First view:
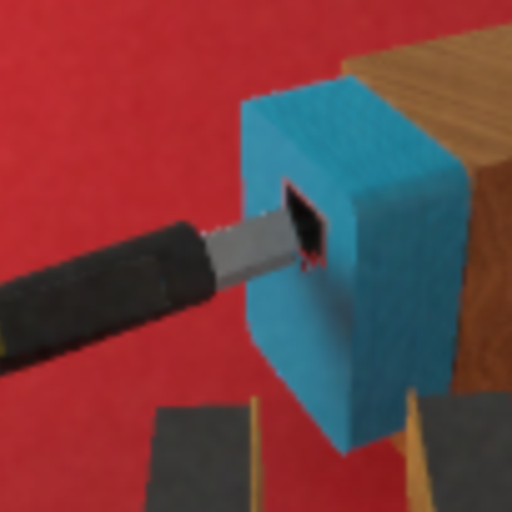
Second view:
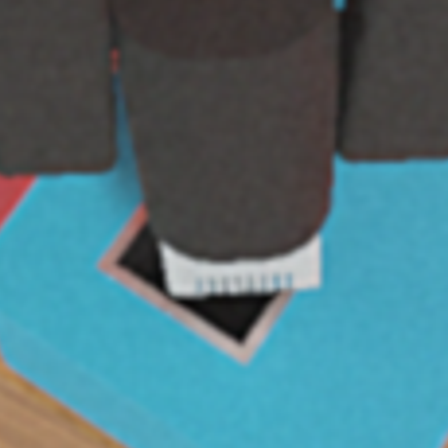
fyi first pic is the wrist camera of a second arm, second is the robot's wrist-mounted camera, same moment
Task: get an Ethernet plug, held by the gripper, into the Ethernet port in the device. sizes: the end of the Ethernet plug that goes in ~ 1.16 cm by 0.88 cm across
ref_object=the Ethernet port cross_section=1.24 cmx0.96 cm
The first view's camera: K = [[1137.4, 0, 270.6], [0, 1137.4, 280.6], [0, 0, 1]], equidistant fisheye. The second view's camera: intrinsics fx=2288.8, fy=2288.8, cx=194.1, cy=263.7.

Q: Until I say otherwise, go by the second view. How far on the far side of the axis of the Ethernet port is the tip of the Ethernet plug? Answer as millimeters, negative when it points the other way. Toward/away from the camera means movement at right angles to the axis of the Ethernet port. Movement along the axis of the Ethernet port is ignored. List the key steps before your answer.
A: The second view: tip at (243, 252), Ethernet port at (203, 269)
The first view: tip at (279, 230), Ethernet port at (305, 221)
Let g be the gap along the axis, d the offset away from the second view's camera, and s the offset to the right in the second view
s ≈ 3.1 mm
In the second view it looks 1.4 mm out along the axis: 0.29 g + 0.96 d - 0.03 s = 1.4
In the first view it looks 4.2 mm out along the axis: 0.92 g + 0.05 d + 0.39 s = 4.2
Solving: g = 3.2 mm, d = 0.6 mm
=> 0.6

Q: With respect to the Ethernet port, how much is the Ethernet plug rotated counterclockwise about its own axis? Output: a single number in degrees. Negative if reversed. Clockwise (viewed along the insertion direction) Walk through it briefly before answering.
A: Across its tip, its midline runs from (169, 256) to (316, 248)
Matched to the Ethernet port, that would run from (182, 214) to (304, 290)
So it's rolled about 37° counterclockwise
=> 37

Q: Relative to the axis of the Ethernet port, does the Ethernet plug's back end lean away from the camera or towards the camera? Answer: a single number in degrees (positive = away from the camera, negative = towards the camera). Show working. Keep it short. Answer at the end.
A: Tip at (243, 252)
30 mm back along its center line: (230, 99)
If it were straight, that would be at (255, 118)
The difference has a component of 17.7 px away from the camera
At about 14.16 px/mm, that's 17.7 / 14.16 = 1.2 mm
Its back end leans asin(1.2 / 30) = 2° that way, so its tip points towards the camera
=> 2

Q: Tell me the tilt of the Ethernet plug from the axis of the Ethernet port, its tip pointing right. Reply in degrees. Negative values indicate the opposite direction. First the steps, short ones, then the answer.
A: Tip at (243, 252)
30 mm back along its center line: (230, 99)
If it were straight, that would be at (255, 118)
The difference has a component of 26.3 px left
At about 15.11 px/mm, that's 26.3 / 15.11 = 1.7 mm
Its back end leans asin(1.7 / 30) = 3° that way, so its tip points right
=> 3

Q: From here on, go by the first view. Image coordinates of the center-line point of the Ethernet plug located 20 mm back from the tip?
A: (165, 271)

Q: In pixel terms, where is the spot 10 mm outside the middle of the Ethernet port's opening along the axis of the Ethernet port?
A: (247, 238)

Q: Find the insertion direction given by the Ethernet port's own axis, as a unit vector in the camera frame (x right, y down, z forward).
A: [0.89, -0.28, 0.35]

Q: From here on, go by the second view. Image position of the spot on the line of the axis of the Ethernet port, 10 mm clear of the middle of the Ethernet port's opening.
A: (204, 231)

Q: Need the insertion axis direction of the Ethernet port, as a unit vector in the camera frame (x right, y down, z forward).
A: [-0.01, 0.29, 0.96]

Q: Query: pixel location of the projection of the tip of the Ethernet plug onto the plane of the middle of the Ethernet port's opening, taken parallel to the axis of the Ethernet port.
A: (242, 264)

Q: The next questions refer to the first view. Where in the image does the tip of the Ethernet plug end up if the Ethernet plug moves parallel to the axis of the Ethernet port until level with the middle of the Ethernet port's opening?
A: (298, 225)

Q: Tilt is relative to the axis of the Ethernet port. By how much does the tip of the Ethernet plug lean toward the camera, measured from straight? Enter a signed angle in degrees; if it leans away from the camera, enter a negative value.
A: -3°
